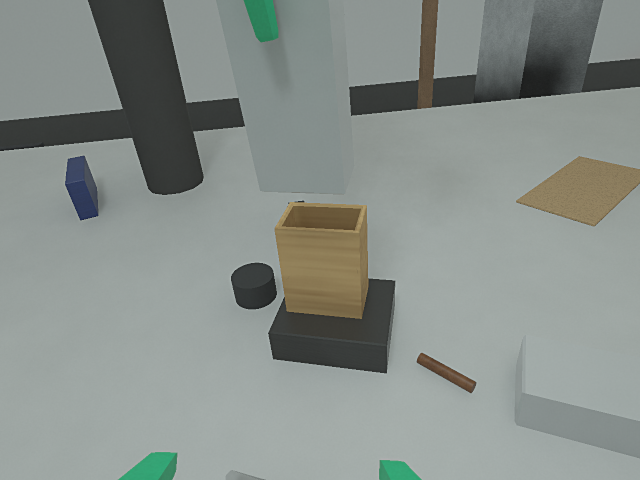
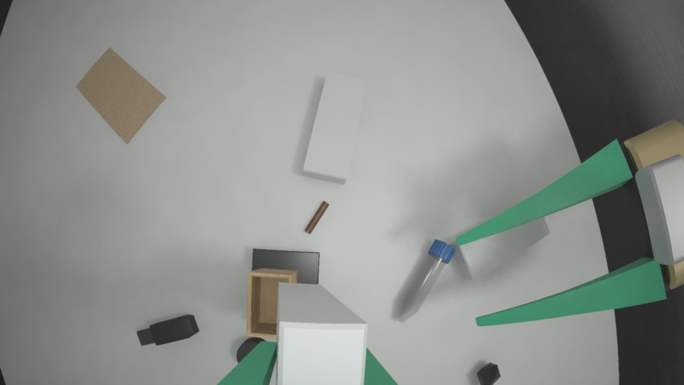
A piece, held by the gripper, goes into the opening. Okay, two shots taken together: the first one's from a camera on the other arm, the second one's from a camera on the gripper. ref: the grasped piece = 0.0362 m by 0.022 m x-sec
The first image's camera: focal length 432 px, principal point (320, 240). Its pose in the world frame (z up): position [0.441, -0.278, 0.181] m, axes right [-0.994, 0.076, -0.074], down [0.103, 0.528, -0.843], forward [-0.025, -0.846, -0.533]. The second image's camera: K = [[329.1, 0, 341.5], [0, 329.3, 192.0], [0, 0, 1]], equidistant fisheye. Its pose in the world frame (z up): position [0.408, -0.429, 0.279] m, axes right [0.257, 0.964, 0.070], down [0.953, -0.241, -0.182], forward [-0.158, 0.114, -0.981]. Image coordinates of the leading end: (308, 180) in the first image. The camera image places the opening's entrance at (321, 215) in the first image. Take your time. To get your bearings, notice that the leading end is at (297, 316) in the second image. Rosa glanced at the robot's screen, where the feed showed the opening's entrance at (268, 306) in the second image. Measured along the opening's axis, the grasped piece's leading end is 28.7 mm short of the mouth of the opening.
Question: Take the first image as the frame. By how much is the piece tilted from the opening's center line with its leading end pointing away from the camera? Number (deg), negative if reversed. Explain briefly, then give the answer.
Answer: If it were straight, the piece would be seen about 66° from end-on
It's seen about 59° from end-on
Its tail end leans 66 - 59 = 7° closer to the camera, so its leading end points farther from the camera
So: 7
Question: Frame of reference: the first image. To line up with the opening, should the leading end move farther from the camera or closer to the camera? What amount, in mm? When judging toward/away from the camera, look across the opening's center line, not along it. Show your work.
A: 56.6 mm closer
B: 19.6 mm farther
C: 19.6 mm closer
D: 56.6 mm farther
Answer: The first image: leading end at (308, 180), opening at (321, 215)
The second image: leading end at (297, 316), opening at (268, 306)
Let g be the gap along the axis, d the offset away from the first image's camera, and s the offset to the right in the first image
s ≈ -4.7 mm
In the first image it looks 15.6 mm out along the axis: 0.87 g + 0.49 d + 0.01 s = 15.6
In the second image it looks -6.7 mm out along the axis: 0.22 g + 0.8 d - 0.55 s = -6.7
Solving: g = 29.0 mm, d = -19.6 mm
So: B
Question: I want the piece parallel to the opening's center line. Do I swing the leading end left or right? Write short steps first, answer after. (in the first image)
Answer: Leading end at (308, 180)
50 mm back along its center line: (290, 59)
If it were straight, that would be at (296, 55)
The difference has a component of 5.6 px left
At about 2.77 px/mm, that's 5.6 / 2.77 = 2.0 mm
Its tail end leans asin(2.0 / 50) = 2° that way, so its leading end points right
So: Left
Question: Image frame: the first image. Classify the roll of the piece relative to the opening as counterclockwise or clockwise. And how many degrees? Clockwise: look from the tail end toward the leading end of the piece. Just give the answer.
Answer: 1° clockwise
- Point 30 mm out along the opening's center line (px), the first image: (317, 159)
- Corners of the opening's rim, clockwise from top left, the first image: (293, 204), (361, 206), (354, 229), (280, 225)
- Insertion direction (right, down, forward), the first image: [0.07, 0.84, 0.53]
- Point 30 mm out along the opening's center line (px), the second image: (260, 315)
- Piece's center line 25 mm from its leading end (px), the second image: (301, 327)
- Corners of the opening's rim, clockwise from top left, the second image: (251, 276), (287, 278), (285, 335), (250, 333)
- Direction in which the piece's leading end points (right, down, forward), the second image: [-0.19, 0.17, 0.97]
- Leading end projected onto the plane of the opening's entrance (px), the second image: (300, 307)
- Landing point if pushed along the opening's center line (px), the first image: (313, 237)
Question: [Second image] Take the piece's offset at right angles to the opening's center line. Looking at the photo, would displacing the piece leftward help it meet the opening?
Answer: Yes
